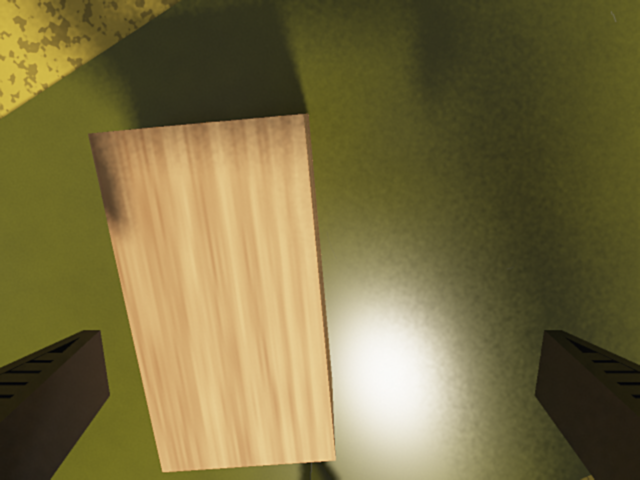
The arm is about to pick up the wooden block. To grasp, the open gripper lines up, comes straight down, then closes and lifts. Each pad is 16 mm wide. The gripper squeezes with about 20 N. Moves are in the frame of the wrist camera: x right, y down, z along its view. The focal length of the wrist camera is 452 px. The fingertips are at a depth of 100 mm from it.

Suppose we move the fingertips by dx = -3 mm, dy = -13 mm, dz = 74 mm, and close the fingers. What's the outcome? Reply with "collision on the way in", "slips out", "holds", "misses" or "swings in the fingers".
collision on the way in

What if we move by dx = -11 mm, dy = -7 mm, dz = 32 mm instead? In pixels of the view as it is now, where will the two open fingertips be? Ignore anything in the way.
[118, 310] and [446, 310]

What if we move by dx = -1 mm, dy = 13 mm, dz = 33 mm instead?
[155, 376] and [480, 376]
